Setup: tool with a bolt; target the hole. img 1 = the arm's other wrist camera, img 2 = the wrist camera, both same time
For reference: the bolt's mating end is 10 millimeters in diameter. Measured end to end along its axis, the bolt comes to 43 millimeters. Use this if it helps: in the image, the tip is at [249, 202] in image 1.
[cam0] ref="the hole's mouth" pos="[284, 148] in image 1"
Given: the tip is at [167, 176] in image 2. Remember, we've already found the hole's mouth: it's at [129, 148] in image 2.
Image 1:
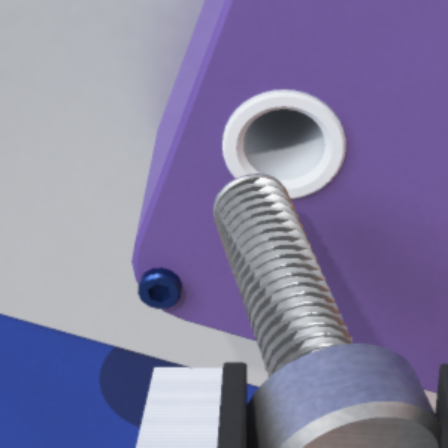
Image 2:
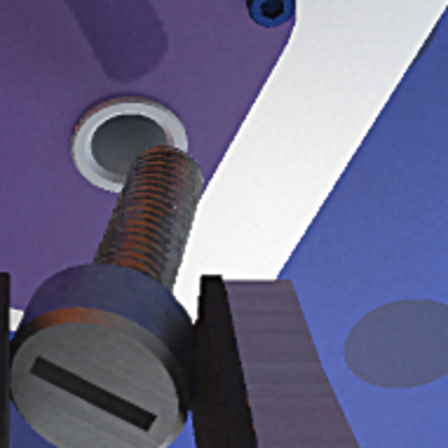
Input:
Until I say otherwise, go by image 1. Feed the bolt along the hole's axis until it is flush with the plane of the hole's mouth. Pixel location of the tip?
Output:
[251, 164]
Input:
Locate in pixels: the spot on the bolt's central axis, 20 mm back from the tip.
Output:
[292, 313]
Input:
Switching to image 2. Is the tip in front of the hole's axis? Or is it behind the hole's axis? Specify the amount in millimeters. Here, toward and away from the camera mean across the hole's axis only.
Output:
In front, 1.7 mm
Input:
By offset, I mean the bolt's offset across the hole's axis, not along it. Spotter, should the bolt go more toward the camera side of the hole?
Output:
No
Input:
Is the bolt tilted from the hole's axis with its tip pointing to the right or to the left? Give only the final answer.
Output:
Right
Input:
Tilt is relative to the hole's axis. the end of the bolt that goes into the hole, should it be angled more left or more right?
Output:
left
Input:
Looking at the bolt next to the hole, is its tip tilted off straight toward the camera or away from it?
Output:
Its tip is tilted off away from the camera.
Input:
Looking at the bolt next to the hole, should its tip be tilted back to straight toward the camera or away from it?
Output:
Its tip should be tilted back toward the camera.
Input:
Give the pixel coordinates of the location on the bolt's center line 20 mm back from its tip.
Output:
[137, 262]
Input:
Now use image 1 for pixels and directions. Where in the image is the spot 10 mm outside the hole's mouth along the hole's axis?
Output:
[284, 189]
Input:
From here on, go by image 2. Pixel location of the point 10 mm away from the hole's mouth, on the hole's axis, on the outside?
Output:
[134, 193]
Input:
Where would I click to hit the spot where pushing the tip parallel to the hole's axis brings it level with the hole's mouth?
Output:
[160, 134]
